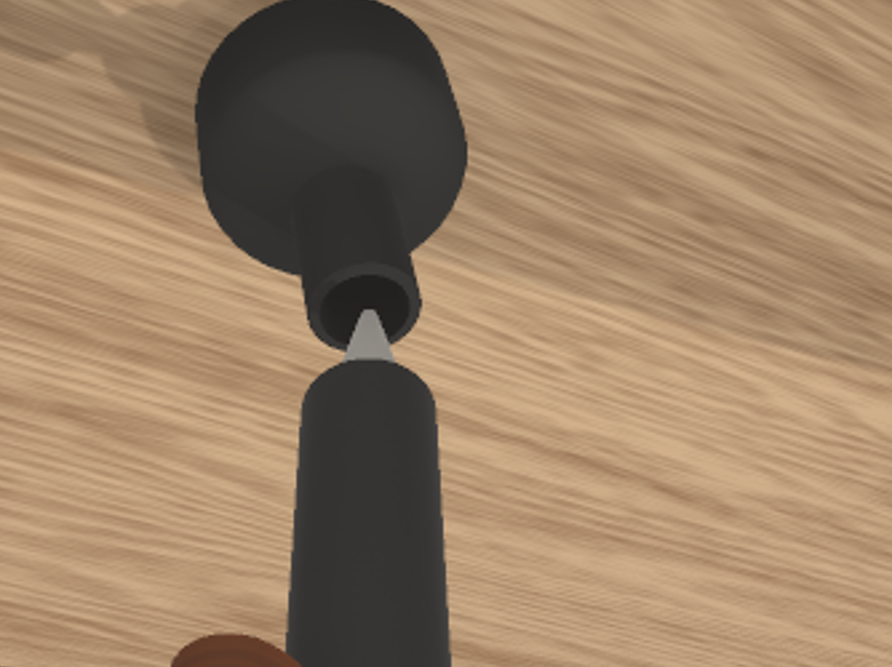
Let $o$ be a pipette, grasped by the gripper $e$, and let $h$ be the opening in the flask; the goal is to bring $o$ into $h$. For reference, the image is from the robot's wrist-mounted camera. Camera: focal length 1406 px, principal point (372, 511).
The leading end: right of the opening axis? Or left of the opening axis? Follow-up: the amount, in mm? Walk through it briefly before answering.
Leading end at (369, 315), opening at (364, 311)
Gap along the axis ≈ 0.4 mm
Pushed straight in, it lands at (368, 313)
Its miss has a component of 3.1 px right
Scale that way ≈ 7.31 px/mm
Offset = 3.1 / 7.31 = 0.4 mm
Answer: Right, 0.4 mm

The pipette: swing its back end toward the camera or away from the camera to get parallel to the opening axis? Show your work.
If it were straight, the pipette would be seen about 41° from end-on
It's seen about 33° from end-on
Its back end leans 41 - 33 = 8° toward the camera, so its leading end points away from the camera
Answer: Away

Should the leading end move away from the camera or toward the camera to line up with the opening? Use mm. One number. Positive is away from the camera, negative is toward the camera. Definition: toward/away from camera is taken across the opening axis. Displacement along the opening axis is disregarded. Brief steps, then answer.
Leading end at (369, 315), opening at (364, 311)
Gap along the axis ≈ 0.4 mm
Pushed straight in, it lands at (368, 313)
Its miss has a component of 3.4 px away from the camera
Scale that way ≈ 5.57 px/mm
Offset = 3.4 / 5.57 = 0.6 mm
Answer: -0.6
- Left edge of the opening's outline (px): (320, 320)
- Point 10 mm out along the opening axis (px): (375, 360)
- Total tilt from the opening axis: 11 degrees
